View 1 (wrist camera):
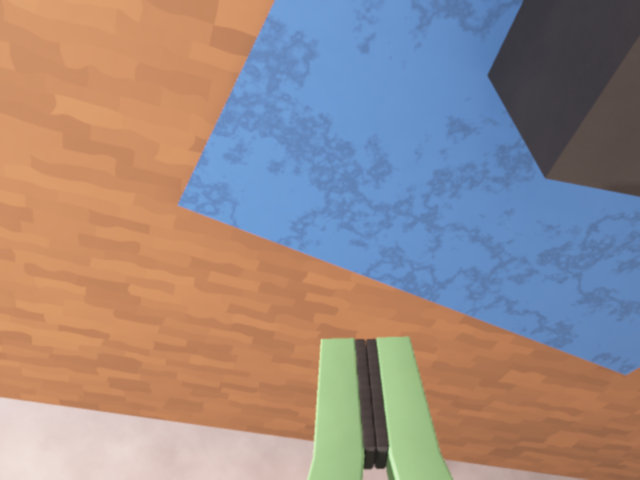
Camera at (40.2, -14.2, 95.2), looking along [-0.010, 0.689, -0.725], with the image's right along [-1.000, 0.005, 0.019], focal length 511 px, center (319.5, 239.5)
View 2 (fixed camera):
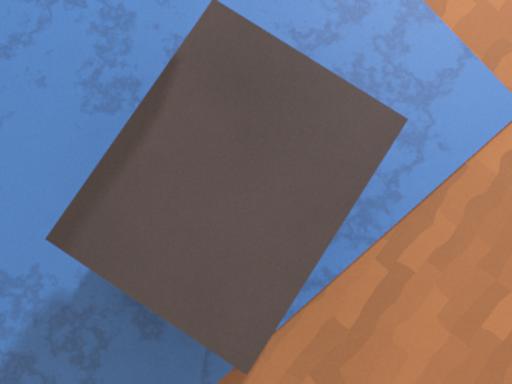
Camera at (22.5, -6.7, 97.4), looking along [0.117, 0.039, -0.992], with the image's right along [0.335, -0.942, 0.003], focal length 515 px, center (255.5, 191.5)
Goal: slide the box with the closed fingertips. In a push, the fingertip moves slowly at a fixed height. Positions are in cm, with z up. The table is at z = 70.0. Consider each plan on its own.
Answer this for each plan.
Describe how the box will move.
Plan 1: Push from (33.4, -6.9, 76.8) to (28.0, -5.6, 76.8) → It slides along with almost no turn.
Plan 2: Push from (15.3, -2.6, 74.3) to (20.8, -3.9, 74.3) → It slides along with almost no turn.
